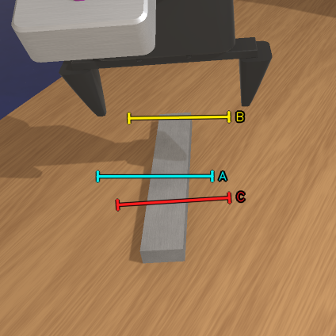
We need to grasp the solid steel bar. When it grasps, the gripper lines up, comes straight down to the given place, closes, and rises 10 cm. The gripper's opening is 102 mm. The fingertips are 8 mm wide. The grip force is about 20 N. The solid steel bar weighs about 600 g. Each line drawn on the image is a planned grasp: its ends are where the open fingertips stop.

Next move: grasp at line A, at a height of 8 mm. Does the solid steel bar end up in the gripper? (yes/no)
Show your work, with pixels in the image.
Open fingertips: [97, 176] and [212, 176]
Way in: clear.
The fingers overlap it by 6 mm from their tips.
Width at the pads: 31 mm
Once gripped, the pads press on it head-on.
Weight: about 600 g
Center of mass: [170, 176], 0 mm horizontally from the middle of where it's gripped
The pads can hold that.
Answer: yes
